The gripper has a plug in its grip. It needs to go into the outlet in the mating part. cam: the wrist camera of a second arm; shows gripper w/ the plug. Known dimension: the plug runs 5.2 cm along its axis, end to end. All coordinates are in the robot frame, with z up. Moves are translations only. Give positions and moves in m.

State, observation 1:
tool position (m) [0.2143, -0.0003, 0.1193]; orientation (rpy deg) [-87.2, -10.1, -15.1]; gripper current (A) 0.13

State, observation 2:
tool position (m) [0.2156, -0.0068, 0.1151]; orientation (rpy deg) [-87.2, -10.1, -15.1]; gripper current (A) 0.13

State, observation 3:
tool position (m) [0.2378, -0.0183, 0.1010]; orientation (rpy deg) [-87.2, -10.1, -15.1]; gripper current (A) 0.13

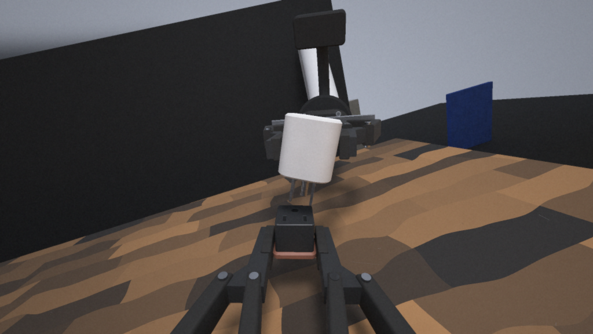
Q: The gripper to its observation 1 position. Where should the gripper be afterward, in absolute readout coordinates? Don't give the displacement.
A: [0.2143, -0.0003, 0.1193]
